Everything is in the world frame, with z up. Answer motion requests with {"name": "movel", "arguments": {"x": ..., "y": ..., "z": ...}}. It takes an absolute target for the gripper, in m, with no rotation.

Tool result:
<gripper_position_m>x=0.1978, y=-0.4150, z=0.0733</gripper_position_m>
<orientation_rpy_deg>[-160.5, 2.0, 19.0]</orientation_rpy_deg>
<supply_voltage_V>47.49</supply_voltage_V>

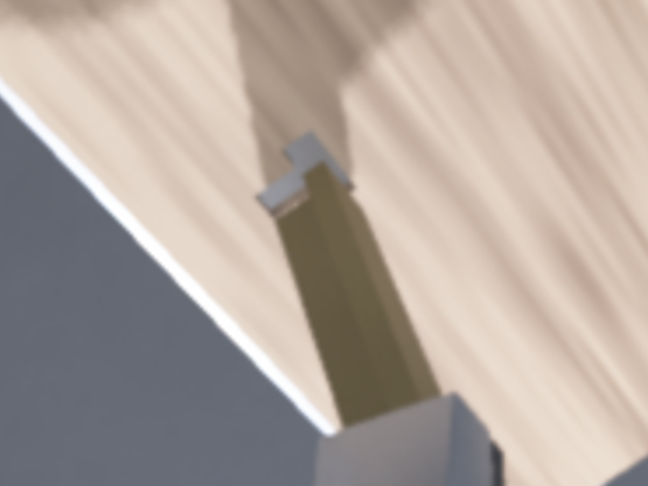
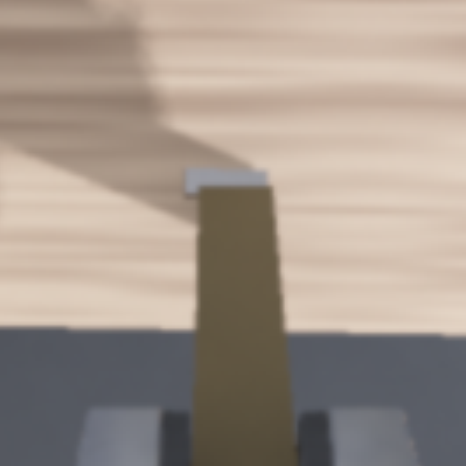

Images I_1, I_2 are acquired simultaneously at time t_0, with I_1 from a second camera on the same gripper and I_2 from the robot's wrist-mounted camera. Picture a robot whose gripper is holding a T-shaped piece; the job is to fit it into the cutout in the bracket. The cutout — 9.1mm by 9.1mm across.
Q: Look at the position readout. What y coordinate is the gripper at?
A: -0.4150 m
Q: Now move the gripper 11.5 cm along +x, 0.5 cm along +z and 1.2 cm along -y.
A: {"name": "movel", "arguments": {"x": 0.3128, "y": -0.4270, "z": 0.0783}}
